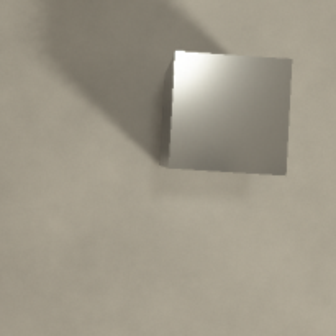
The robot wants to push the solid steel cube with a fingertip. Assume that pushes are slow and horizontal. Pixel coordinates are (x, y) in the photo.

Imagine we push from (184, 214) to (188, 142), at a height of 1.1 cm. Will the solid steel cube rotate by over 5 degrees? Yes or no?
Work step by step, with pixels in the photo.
In the photo, it goes mostly up.
The center of mass is at (217, 118). Projected to the push's height, it's at (211, 121).
The push's line passes left of the center of mass.
Pushing up, left of the center of mass, turns it clockwise.
Answer: Yes
